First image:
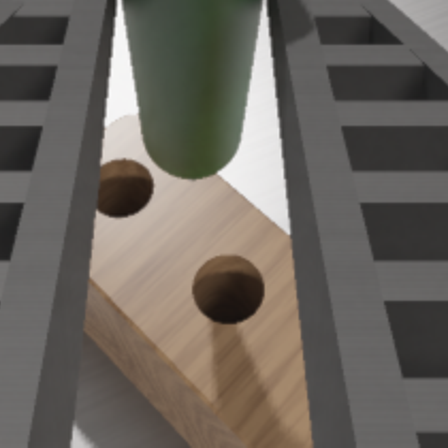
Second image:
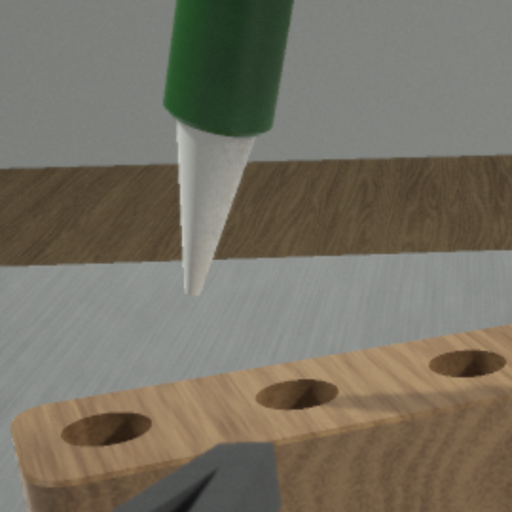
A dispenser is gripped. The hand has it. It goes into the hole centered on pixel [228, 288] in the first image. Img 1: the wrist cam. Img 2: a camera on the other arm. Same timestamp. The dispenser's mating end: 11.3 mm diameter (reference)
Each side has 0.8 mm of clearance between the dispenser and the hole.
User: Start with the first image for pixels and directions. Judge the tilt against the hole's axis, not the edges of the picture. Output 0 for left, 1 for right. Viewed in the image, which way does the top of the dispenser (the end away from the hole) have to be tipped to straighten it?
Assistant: 0
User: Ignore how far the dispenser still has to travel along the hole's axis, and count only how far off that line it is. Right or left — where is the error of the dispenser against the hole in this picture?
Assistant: Left
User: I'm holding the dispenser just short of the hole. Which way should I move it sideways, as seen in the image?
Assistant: Right.
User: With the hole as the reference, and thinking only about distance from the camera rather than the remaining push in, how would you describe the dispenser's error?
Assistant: Further from the camera than the target
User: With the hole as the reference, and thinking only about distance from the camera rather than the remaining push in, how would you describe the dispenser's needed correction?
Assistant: Closer to the camera
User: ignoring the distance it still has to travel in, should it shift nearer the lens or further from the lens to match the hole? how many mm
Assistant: nearer the lens, 12.9 mm
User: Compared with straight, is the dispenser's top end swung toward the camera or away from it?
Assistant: The top end is swung toward the camera.
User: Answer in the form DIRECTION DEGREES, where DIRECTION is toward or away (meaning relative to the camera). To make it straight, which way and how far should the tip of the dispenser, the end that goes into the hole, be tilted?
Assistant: toward 16
